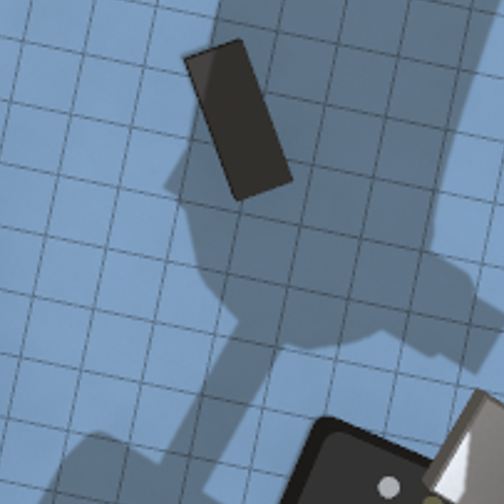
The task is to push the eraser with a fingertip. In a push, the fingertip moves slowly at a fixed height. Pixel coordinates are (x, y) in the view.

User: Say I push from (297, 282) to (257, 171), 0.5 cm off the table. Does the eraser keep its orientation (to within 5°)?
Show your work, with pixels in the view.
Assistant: In the view, it goes mostly up.
The center of mass is at (237, 119).
The push's line passes through the center of mass.
Pushing up, through the center of mass, slides it with almost no turn.
Answer: Yes.
